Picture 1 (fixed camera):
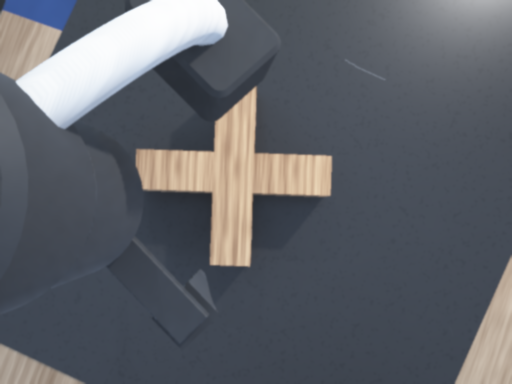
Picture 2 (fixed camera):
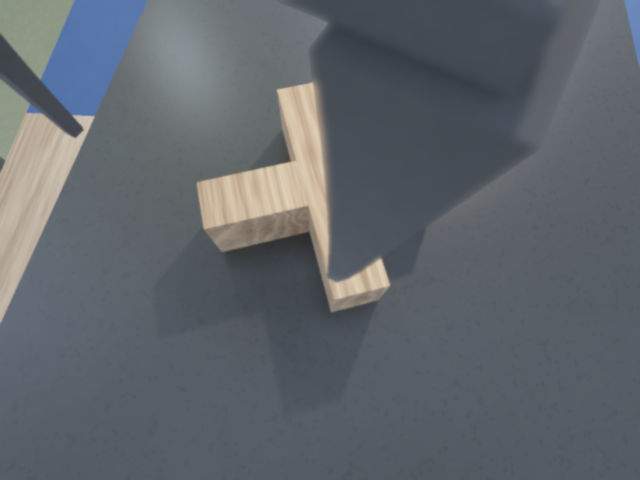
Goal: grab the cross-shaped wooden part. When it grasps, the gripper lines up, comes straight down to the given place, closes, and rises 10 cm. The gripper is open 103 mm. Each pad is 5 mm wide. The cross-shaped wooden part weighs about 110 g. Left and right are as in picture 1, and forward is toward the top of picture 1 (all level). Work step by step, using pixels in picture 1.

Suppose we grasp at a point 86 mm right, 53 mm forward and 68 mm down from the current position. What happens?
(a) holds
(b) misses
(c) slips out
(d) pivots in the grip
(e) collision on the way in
Open fingertips: [230, 73] and [336, 181]
Their height above the table: 9 mm
Way in: clear.
The fingers overlap it by 23 mm from their tips.
They meet a corner or a slope.
That's too steep for friction to hold.
Answer: c
